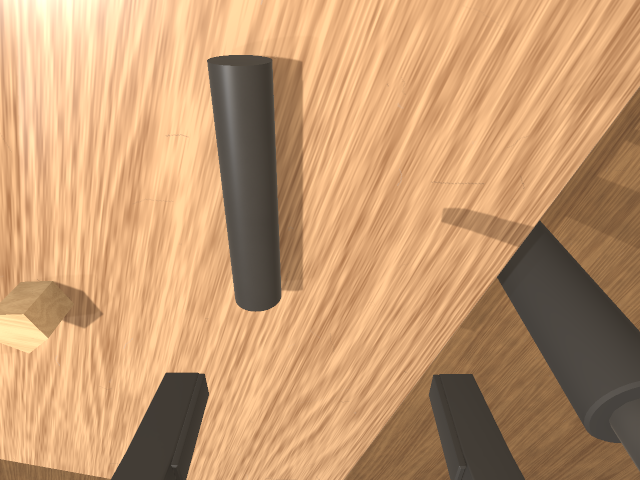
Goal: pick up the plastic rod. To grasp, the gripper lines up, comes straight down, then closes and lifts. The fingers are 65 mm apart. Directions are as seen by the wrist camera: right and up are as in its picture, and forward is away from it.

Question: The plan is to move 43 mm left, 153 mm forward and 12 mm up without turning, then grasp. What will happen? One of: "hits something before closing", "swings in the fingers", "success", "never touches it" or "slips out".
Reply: slips out

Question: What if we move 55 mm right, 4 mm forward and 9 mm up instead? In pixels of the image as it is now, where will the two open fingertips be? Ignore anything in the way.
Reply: (393, 349) and (608, 350)

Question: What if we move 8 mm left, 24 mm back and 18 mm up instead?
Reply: (144, 342) and (424, 344)

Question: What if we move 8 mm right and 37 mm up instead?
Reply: (234, 255) and (457, 256)

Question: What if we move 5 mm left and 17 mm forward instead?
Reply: (207, 365) and (403, 366)
